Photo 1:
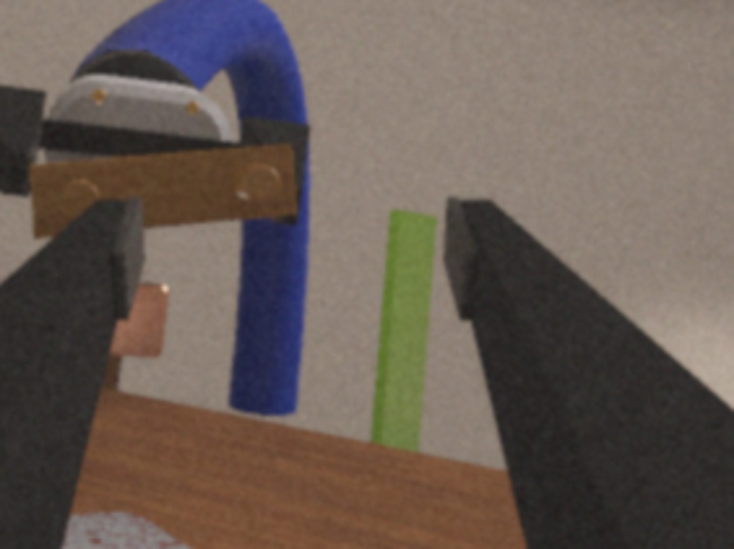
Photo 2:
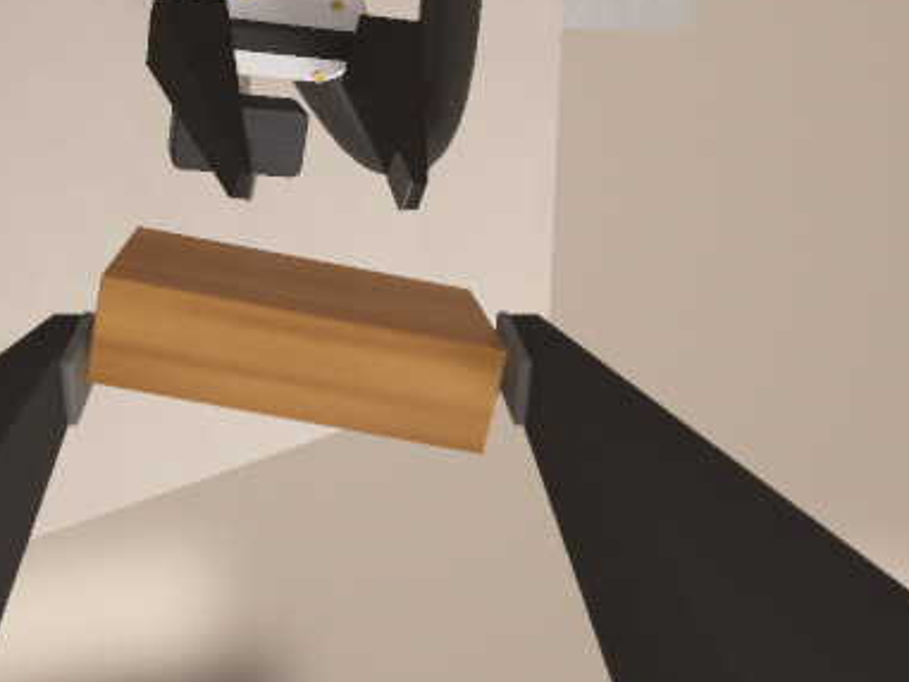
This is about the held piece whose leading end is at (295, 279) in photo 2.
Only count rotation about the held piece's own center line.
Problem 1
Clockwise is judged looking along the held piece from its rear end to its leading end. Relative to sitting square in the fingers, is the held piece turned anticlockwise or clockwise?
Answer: Clockwise
